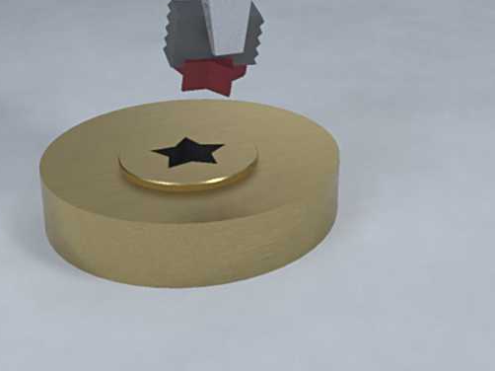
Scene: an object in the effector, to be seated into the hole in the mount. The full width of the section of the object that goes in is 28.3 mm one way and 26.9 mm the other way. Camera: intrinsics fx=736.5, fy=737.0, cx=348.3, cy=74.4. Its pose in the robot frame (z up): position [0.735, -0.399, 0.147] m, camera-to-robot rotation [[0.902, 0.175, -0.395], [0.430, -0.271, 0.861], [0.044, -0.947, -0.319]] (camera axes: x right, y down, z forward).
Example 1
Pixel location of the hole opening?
[189, 152]

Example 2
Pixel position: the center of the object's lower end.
[207, 78]

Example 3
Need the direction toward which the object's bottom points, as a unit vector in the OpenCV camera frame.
[-0.21, 0.84, 0.49]

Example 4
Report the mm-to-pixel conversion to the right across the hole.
2.7

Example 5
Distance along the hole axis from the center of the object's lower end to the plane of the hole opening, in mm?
28.3 mm

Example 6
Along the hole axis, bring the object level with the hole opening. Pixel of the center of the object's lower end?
[208, 147]

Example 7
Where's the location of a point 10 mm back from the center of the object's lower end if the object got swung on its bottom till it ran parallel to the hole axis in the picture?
[206, 52]

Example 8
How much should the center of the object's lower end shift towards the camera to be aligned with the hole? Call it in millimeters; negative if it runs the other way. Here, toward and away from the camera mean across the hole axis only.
3.9

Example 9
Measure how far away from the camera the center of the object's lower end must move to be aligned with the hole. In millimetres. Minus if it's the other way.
-3.9

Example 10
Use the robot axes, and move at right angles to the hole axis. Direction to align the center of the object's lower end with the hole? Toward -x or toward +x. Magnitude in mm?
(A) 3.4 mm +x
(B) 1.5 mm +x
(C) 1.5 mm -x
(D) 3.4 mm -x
D

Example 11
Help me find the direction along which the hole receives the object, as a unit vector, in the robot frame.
[0.00, 0.00, -1.00]

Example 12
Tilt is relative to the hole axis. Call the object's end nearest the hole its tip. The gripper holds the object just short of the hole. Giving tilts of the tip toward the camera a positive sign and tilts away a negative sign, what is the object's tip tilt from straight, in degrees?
-13°

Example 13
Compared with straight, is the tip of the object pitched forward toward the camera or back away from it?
The tip is pitched back away from the camera.

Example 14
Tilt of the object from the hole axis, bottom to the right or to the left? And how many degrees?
7 degrees left

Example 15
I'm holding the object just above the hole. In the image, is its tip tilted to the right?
No

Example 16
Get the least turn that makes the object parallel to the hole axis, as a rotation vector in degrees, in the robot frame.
[-6, -14, 0]

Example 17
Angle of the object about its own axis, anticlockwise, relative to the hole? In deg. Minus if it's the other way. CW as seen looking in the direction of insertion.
-10
